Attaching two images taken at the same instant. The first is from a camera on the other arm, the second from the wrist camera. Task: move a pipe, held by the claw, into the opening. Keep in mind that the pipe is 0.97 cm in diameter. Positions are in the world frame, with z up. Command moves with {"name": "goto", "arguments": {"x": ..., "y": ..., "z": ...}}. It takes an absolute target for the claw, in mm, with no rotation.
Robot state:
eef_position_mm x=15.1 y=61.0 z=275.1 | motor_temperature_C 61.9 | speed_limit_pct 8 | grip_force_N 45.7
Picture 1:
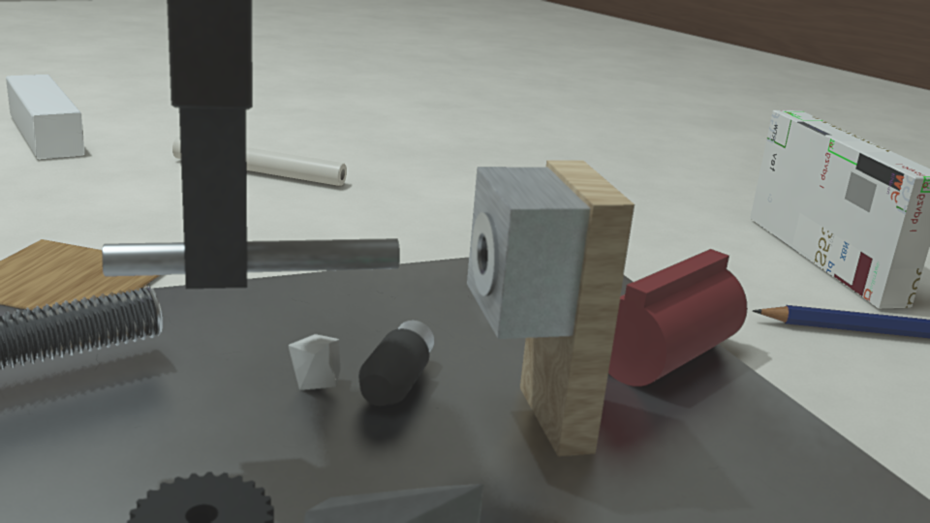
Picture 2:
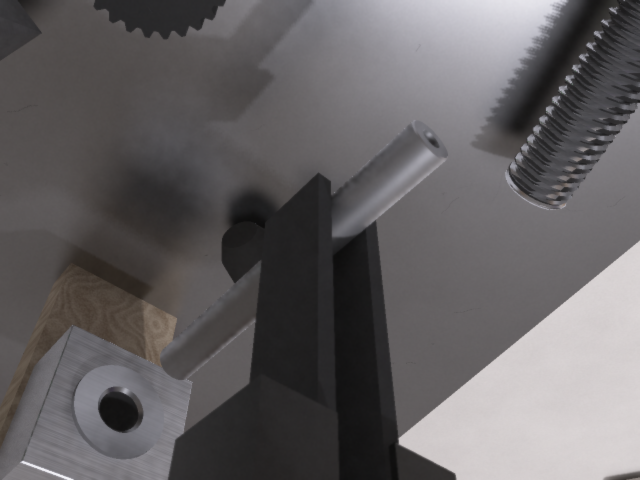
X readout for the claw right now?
15.1 mm
